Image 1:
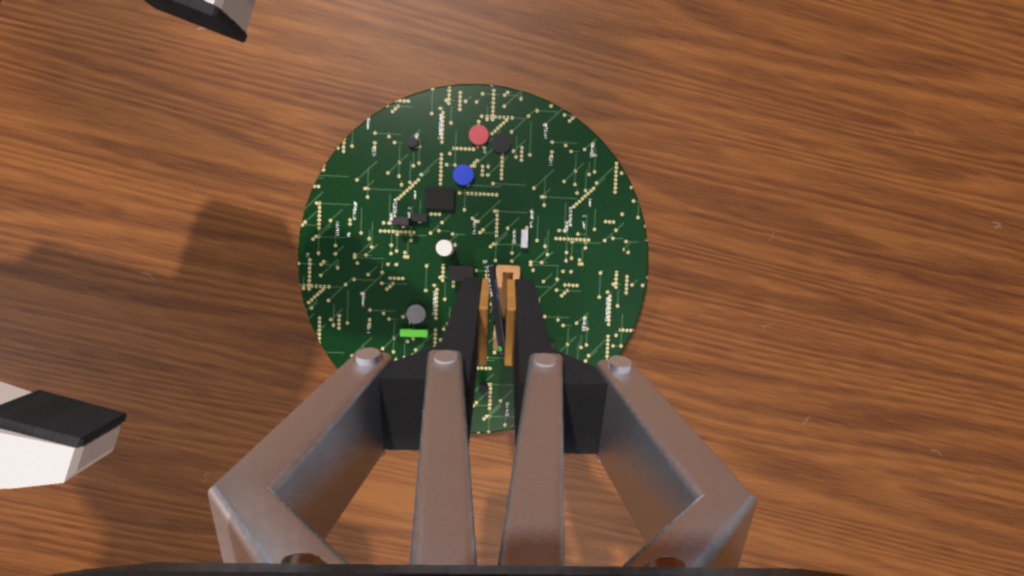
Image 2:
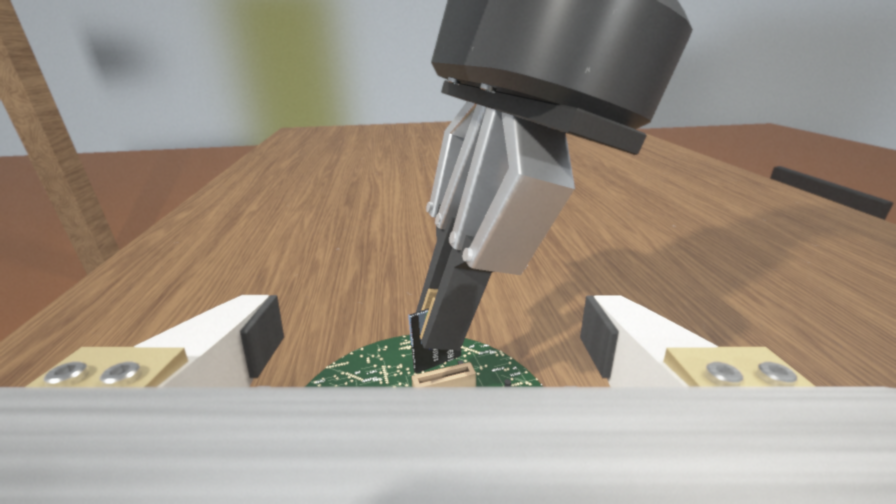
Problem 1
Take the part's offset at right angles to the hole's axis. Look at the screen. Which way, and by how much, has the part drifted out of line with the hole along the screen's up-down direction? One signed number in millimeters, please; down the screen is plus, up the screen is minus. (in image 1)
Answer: -4 mm
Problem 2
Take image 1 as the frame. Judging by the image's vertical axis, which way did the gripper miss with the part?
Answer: Up
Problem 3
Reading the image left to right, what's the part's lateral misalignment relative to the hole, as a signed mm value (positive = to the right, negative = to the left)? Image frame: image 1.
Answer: -3 mm
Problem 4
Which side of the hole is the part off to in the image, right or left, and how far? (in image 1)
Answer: Left, 3 mm
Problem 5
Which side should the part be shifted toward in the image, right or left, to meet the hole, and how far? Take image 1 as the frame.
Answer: Right, 3 mm
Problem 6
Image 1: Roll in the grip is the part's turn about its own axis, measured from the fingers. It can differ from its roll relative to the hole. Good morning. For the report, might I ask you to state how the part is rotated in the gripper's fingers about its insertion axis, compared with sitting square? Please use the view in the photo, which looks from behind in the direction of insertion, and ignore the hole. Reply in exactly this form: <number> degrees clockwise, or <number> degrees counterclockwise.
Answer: 10 degrees counterclockwise
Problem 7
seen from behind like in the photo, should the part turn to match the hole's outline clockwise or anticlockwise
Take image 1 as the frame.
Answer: clockwise
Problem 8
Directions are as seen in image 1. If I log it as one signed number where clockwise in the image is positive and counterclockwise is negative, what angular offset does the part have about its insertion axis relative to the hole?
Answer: -10°
